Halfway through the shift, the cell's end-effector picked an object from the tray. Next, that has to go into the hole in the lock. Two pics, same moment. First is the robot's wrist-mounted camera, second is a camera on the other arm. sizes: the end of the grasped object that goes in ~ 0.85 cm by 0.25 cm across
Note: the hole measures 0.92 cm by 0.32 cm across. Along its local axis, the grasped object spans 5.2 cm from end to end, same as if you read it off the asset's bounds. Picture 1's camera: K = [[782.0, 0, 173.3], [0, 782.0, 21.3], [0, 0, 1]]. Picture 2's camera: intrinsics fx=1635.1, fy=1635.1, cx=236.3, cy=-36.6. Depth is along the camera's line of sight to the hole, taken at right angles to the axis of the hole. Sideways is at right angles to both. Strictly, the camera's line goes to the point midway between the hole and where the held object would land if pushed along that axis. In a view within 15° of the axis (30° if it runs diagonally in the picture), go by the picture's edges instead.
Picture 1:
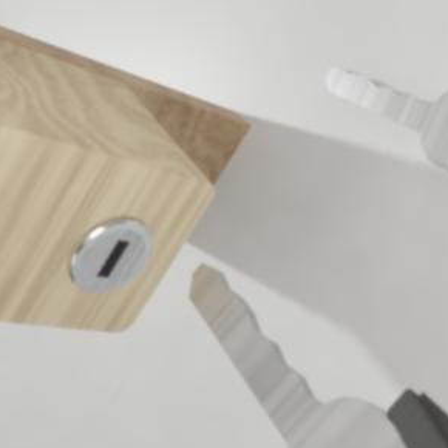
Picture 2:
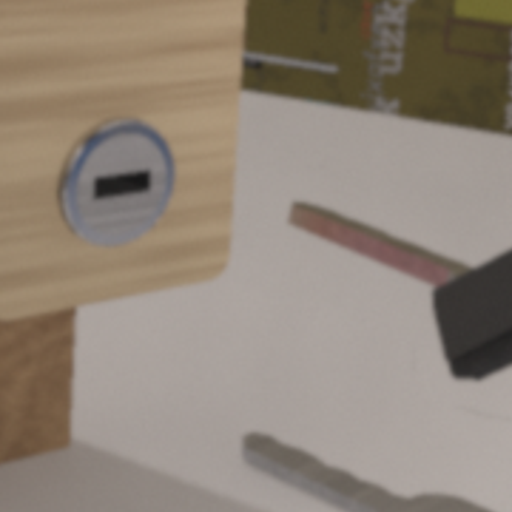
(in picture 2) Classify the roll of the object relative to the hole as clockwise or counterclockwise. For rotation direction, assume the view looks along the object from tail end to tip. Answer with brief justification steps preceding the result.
Across its tip, its midline runs from [297, 220] to [302, 202]
Matched to the hole, that would run from [299, 220] to [300, 202]
So it's rolled about 14° clockwise
=> Clockwise
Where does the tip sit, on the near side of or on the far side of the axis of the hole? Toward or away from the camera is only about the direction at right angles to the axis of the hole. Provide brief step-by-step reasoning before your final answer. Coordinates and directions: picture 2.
Picture 2: tip at [300, 211], hole at [122, 184]
Picture 1: tip at [201, 270], hole at [113, 258]
Let g be the gap along the axis, d the offset away from picture 2's camera, and s the offset downward in picture 2
s ≈ -7.2 mm
In picture 2 it looks 22.6 mm out along the axis: 0.59 g + 0.81 d + 0.02 s = 22.6
In picture 1 it looks 10.3 mm out along the axis: 0.76 g - 0.08 d + 0.65 s = 10.3
Solving: g = 21.1 mm, d = 12.7 mm
=> Far side
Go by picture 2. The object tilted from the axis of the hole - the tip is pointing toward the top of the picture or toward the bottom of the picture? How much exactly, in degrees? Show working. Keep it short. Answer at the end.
Tip at [300, 211]
20 mm back along its center line: [400, 253]
If it were straight, that would be at [399, 257]
The difference has a component of 4.4 px toward the top of the picture
At about 8.2 px/mm, that's 4.4 / 8.2 = 0.5 mm
Its tail end leans asin(0.5 / 20) = 1° that way, so its tip points toward the bottom of the picture
=> Down, 1°
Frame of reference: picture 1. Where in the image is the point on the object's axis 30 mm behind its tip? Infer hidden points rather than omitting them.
[298, 406]
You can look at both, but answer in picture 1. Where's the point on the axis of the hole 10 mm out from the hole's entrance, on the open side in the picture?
[134, 293]
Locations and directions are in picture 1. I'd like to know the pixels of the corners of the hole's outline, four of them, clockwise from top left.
[118, 239], [130, 241], [108, 278], [95, 276]
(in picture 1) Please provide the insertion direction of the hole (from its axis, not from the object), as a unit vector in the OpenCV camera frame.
[-0.47, -0.42, 0.78]
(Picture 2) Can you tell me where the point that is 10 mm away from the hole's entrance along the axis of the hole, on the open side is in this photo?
[161, 204]
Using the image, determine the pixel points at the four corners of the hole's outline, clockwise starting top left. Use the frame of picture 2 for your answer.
[93, 177], [150, 169], [149, 191], [92, 200]
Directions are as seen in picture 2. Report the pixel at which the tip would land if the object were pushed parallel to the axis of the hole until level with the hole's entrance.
[209, 169]
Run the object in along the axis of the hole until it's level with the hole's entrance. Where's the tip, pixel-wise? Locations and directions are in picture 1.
[148, 199]
